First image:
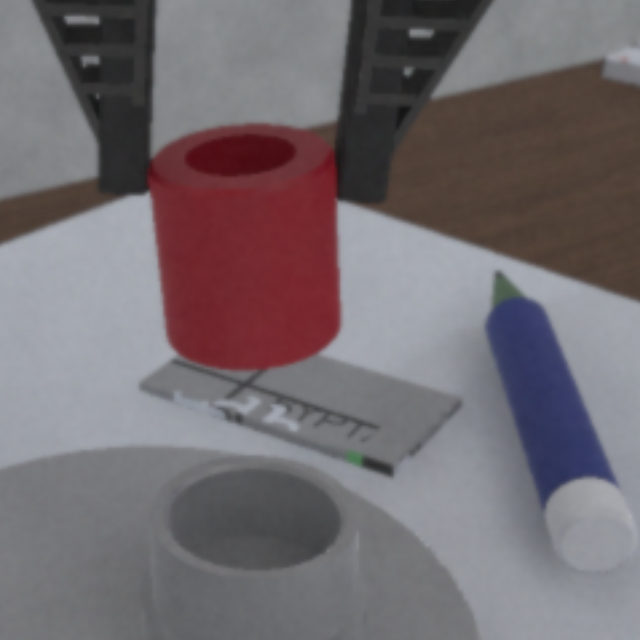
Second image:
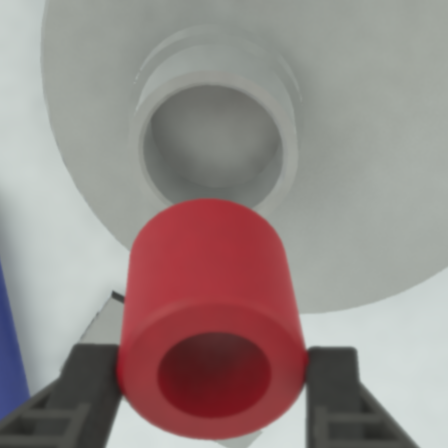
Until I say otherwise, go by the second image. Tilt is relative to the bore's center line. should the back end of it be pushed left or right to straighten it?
left
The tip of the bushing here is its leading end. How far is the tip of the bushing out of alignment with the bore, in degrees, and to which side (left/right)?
4 degrees, left
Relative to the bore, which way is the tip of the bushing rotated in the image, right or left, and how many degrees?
Left, 4 degrees
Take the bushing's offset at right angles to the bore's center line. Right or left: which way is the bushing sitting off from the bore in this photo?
right
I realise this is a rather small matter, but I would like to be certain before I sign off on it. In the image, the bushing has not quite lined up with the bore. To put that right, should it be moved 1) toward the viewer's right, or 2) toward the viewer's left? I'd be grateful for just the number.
2
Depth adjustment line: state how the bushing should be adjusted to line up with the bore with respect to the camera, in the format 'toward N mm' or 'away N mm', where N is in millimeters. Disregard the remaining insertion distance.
toward 6.8 mm
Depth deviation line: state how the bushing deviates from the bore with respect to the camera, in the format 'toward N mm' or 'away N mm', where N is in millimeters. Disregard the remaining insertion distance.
away 6.8 mm
